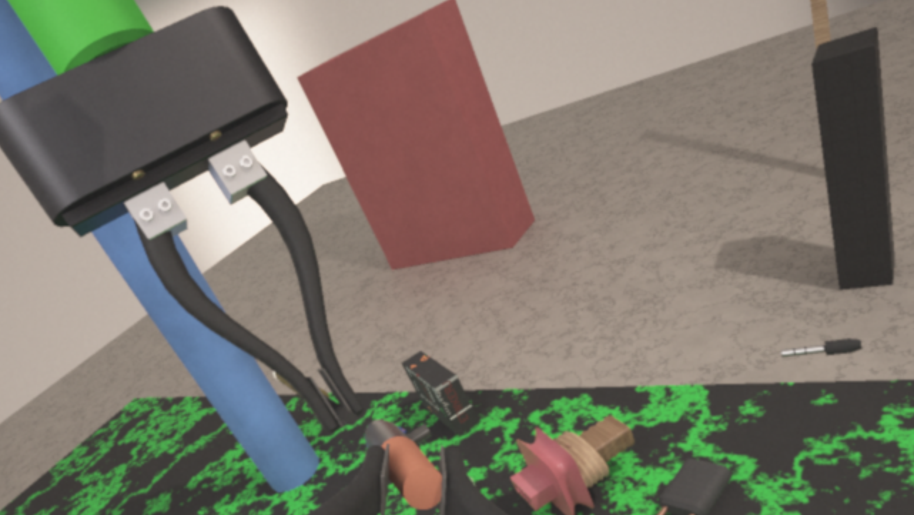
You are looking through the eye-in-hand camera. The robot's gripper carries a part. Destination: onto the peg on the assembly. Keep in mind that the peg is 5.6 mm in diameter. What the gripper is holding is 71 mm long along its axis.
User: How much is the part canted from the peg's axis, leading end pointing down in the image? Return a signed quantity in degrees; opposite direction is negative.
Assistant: 1

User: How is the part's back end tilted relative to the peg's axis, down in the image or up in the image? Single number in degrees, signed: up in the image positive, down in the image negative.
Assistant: 1

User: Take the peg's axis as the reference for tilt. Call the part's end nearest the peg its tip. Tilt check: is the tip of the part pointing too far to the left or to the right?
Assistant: right

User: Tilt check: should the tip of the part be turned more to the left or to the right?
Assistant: left
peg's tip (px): [351, 419]
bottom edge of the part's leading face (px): [380, 449]
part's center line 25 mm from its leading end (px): [392, 449]
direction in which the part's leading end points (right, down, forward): [-0.23, -0.13, 0.96]
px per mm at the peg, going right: 2.3
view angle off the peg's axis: 20 degrees
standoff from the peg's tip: 31 mm
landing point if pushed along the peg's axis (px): [355, 419]
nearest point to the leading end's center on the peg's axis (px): [375, 434]
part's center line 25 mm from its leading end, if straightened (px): [404, 450]
